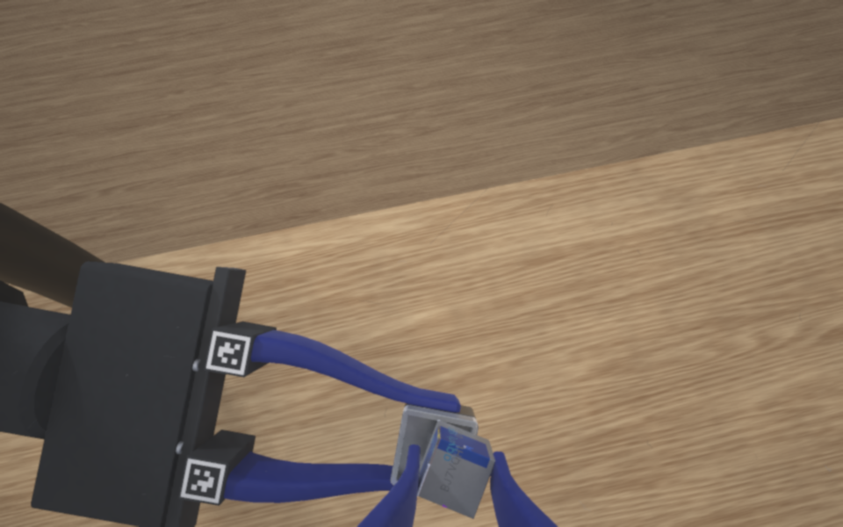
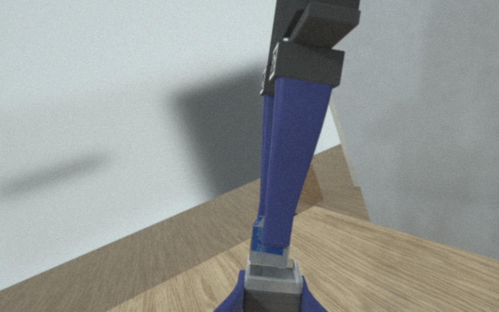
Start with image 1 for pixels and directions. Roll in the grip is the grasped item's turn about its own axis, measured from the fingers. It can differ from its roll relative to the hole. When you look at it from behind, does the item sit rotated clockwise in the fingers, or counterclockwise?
clockwise
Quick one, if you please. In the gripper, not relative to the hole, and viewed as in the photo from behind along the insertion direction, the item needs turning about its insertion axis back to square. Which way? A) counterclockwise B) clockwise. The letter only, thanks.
A
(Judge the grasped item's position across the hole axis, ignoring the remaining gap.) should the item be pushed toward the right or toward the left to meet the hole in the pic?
toward the left
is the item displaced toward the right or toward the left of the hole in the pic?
toward the right
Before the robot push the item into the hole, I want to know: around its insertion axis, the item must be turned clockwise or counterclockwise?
Counterclockwise
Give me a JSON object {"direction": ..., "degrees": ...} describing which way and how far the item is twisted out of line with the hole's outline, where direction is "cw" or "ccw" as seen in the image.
{"direction": "cw", "degrees": 11}
